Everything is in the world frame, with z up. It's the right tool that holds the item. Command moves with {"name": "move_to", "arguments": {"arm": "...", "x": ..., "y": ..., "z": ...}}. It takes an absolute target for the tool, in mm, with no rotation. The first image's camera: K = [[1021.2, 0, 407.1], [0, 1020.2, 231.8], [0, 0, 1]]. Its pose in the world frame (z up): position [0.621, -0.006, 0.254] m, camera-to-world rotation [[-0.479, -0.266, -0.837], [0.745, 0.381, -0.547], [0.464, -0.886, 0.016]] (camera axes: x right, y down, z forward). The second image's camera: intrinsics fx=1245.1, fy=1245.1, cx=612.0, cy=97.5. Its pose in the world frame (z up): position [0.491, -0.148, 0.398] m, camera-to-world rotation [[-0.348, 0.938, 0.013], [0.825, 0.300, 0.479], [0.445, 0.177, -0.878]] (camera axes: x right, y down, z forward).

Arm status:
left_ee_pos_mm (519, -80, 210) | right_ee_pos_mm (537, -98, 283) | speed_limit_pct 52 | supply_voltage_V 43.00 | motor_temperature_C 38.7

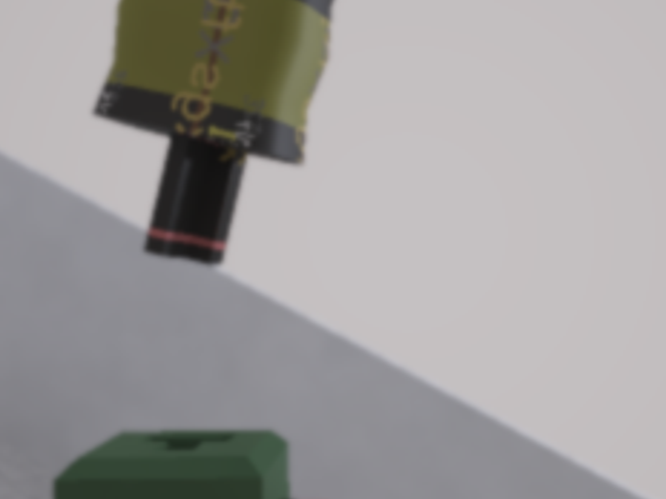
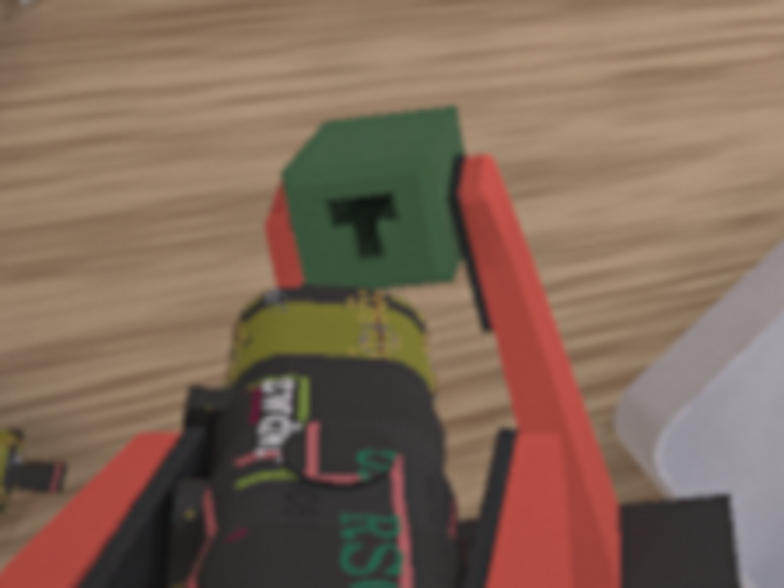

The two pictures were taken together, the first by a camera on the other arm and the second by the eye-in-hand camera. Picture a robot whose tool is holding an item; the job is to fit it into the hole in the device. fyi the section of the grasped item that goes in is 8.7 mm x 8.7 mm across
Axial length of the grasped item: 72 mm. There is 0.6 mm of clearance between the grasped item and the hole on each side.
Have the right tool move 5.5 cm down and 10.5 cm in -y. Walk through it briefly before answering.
Now at (537, -98, 283)
Move by (0, -105, -55)
x: 537 + 0 = 537
y: -98 - 105 = -203
z: 283 - 55 = 228
Answer: {"name": "move_to", "arguments": {"arm": "right", "x": 537, "y": -203, "z": 228}}
